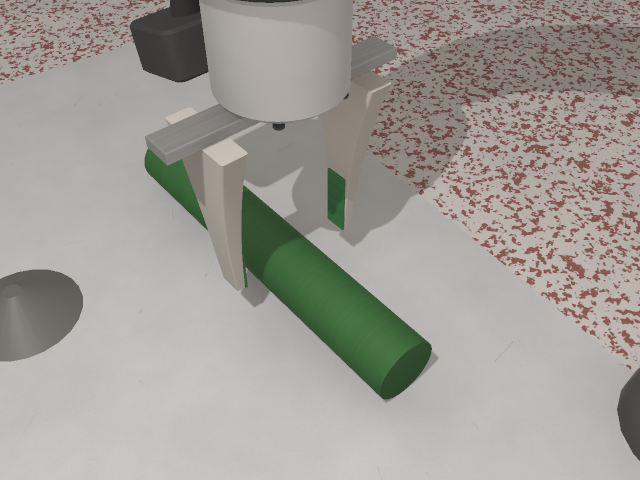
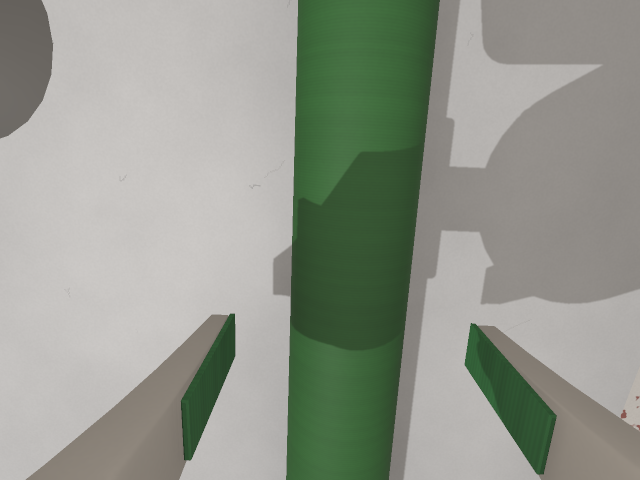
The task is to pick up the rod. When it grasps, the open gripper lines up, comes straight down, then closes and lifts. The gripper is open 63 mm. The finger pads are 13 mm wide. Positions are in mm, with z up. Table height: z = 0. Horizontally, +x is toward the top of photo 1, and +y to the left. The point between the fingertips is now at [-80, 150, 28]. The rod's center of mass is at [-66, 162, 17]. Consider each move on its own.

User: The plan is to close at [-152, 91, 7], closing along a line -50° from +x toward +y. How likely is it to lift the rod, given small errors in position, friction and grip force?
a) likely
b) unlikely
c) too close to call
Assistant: c

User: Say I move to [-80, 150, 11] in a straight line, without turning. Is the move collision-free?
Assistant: Yes

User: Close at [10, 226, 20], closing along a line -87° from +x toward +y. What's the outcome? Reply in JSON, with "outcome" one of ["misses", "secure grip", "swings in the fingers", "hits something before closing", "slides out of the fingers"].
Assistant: {"outcome": "slides out of the fingers"}

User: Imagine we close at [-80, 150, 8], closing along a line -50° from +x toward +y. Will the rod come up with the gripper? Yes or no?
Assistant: Yes

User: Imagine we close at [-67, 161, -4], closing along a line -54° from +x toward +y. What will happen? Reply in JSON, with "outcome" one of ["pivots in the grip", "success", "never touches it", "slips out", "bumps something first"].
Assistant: {"outcome": "bumps something first"}

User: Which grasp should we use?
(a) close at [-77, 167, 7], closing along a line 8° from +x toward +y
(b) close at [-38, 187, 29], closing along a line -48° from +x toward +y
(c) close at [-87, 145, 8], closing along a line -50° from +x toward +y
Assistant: (c)

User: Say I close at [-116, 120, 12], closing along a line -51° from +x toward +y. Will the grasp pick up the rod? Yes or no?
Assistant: Yes

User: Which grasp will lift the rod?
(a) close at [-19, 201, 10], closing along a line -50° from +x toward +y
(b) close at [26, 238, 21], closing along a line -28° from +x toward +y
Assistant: (a)

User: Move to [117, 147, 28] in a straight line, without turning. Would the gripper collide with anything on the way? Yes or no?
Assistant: Yes

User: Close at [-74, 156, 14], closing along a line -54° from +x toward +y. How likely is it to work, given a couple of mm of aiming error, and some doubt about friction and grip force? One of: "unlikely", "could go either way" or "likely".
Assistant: likely

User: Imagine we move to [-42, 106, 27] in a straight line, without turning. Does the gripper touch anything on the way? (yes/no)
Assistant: yes

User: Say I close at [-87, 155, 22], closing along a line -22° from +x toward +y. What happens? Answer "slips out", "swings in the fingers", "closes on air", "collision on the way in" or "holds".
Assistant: slips out

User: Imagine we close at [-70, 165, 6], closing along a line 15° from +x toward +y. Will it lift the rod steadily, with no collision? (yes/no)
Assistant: no
